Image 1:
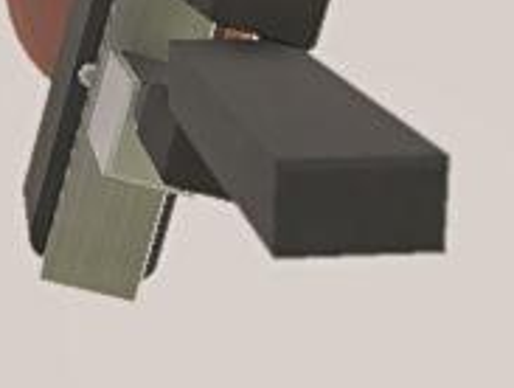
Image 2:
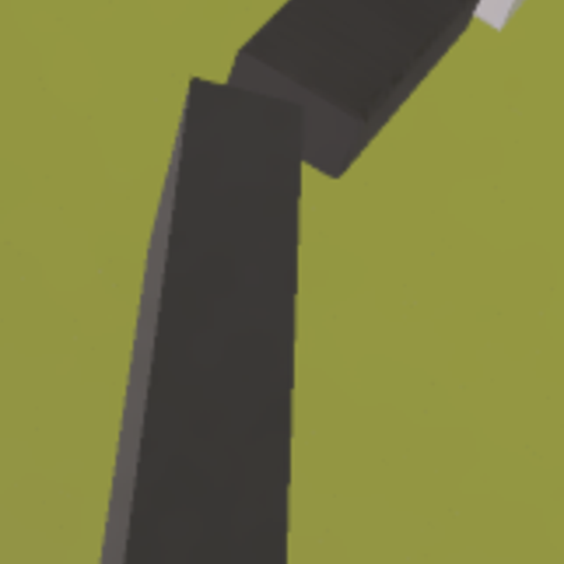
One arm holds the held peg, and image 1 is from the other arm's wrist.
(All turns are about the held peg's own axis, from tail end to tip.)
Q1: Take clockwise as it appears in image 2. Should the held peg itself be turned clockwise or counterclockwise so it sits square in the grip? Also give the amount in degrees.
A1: 16° counterclockwise
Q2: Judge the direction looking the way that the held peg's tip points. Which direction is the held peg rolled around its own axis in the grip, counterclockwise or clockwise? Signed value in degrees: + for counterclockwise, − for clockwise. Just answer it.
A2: -16
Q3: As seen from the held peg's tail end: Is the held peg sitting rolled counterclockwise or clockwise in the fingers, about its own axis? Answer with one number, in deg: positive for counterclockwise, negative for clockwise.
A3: -16
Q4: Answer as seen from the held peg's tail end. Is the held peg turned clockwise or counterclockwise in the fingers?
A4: clockwise
